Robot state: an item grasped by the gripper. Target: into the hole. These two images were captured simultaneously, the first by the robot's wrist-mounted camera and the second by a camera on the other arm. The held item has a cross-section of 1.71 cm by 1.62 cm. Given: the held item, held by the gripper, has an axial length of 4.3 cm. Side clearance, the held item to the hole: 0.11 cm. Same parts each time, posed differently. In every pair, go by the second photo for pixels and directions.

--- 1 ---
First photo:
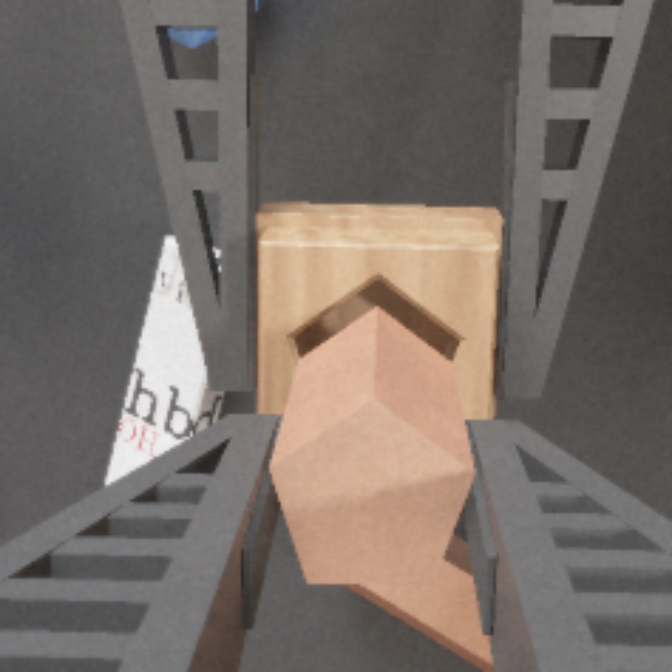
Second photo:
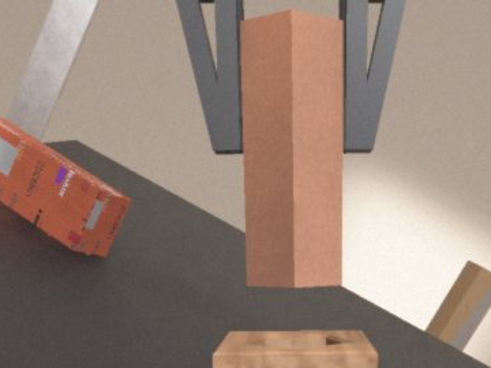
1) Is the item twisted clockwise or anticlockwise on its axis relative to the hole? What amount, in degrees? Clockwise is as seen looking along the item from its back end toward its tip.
0°
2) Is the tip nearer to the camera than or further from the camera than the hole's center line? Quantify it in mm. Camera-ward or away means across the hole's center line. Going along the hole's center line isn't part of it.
0.0 mm
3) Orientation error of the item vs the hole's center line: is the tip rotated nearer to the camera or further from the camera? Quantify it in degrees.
0°
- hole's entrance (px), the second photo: [295, 340]
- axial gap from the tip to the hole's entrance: 10.3 mm

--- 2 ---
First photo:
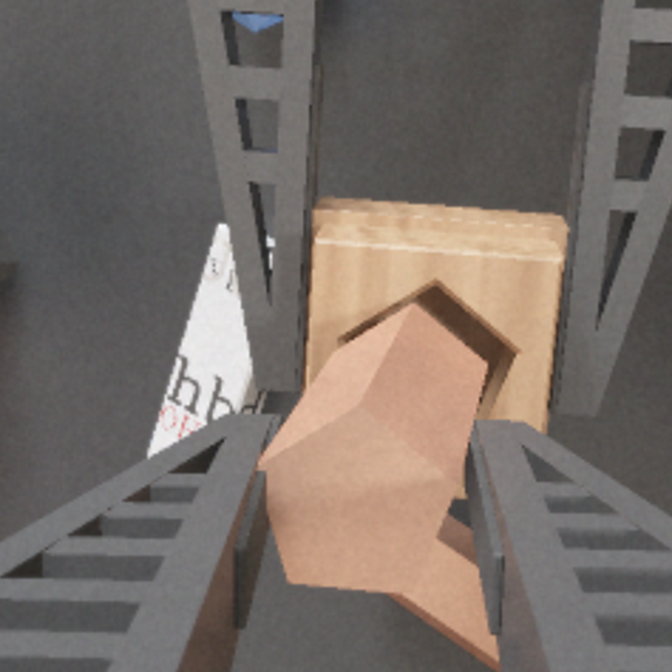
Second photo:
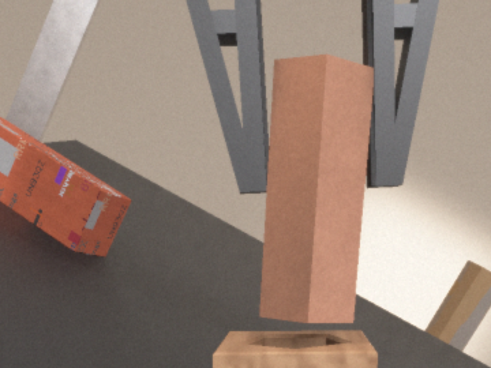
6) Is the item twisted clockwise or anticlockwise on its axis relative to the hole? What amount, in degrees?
anticlockwise, 1°
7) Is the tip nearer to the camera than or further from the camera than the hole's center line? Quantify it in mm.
0.0 mm
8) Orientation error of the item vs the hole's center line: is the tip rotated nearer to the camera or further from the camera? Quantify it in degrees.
nearer, 1°
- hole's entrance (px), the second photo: [295, 340]
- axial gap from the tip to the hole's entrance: 4.0 mm

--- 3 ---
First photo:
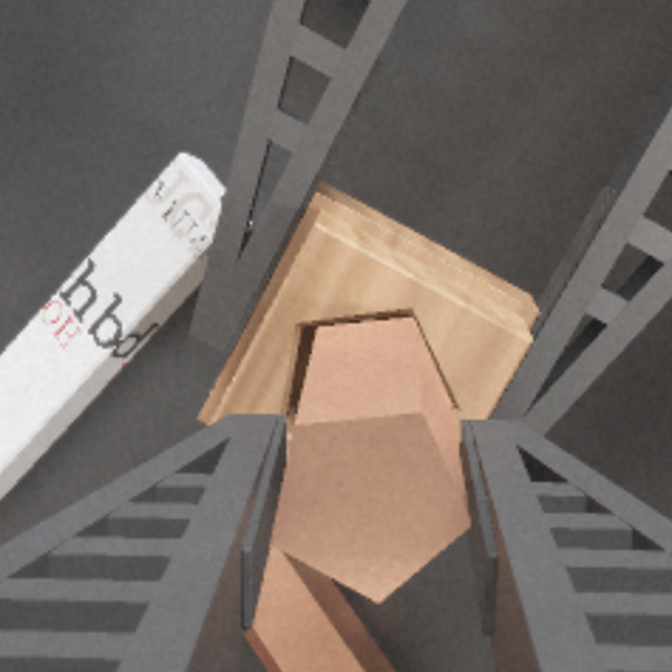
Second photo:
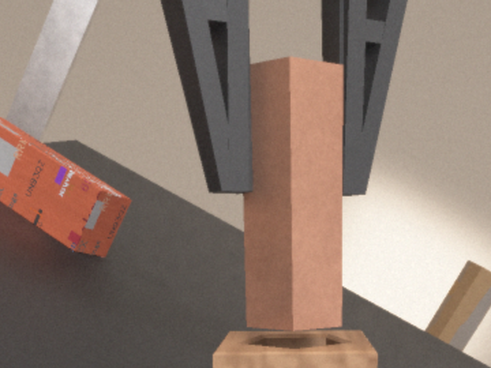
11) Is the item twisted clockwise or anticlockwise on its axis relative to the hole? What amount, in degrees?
clockwise, 2°
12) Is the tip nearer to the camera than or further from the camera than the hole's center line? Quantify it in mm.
nearer, 1.8 mm
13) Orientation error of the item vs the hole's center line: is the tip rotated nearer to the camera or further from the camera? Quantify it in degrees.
0°
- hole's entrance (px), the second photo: [295, 340]
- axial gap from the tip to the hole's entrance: 3.1 mm

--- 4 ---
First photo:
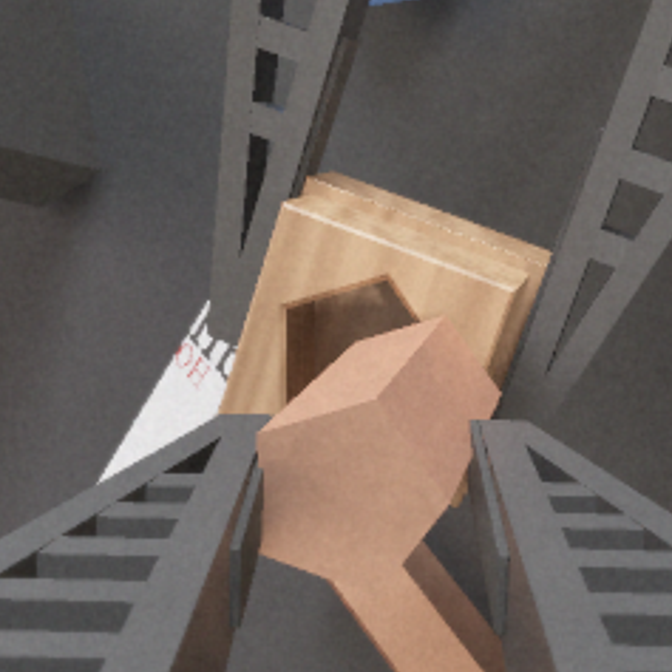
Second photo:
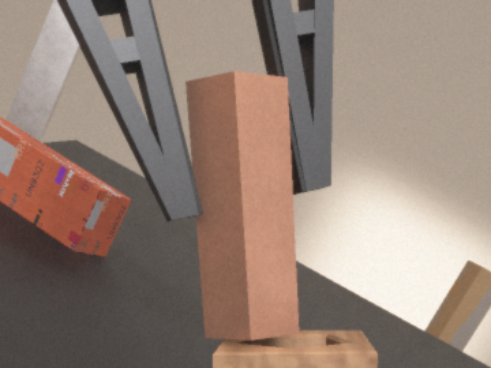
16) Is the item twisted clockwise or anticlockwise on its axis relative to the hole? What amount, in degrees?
anticlockwise, 1°
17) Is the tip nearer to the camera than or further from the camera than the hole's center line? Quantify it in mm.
nearer, 0.1 mm
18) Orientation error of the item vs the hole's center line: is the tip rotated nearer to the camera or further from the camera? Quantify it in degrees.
0°
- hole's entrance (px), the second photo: [295, 340]
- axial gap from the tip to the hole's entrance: 1.3 mm
